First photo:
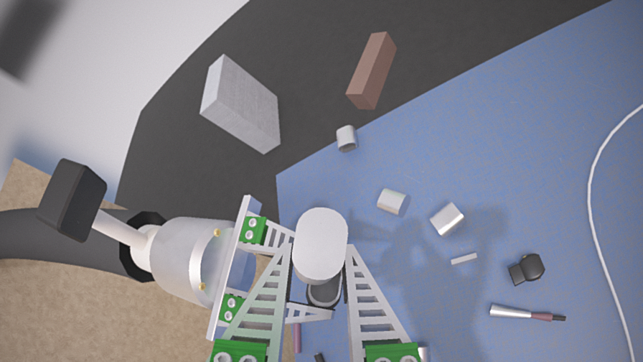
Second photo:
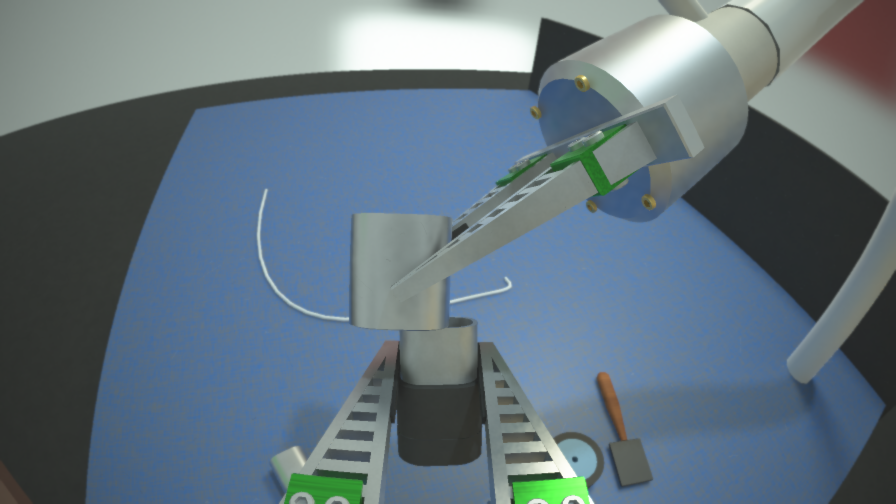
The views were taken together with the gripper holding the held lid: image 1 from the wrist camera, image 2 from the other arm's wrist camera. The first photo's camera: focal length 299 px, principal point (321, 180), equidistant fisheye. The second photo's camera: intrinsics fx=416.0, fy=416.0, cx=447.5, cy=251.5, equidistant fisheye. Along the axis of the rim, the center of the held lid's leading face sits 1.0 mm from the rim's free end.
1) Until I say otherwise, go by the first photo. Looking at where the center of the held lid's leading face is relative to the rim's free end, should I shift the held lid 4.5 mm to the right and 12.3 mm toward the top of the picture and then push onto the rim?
No. That move goes the wrong way. Swing the held lid's back end 3° to the left and 3° toward the top of the picture, pivoting on its leading end. Move the held lid 4.5 mm to the right and 12.3 mm toward the bottom of the picture. Then push it straight on.
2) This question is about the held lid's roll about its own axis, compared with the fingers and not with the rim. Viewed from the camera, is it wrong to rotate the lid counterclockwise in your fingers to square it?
No
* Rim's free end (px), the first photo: (325, 281)
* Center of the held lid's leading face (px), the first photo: (316, 255)
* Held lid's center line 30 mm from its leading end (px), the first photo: (320, 243)
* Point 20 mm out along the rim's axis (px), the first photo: (327, 275)
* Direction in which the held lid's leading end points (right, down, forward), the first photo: [-0.07, 0.40, 0.91]
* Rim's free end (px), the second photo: (438, 322)
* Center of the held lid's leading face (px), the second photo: (398, 324)
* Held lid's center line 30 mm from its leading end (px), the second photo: (401, 218)
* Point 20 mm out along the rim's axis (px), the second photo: (437, 255)
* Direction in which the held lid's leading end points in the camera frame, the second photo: [-0.03, 1.00, 0.00]
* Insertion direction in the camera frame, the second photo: [0.01, 1.00, 0.06]
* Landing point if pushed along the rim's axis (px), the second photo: (398, 327)
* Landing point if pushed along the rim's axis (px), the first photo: (316, 256)
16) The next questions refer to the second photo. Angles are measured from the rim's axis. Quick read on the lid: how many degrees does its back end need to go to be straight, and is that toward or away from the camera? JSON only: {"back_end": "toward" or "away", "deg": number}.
{"back_end": "toward", "deg": 3}
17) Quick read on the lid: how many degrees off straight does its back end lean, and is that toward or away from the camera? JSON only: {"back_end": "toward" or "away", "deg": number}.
{"back_end": "away", "deg": 3}
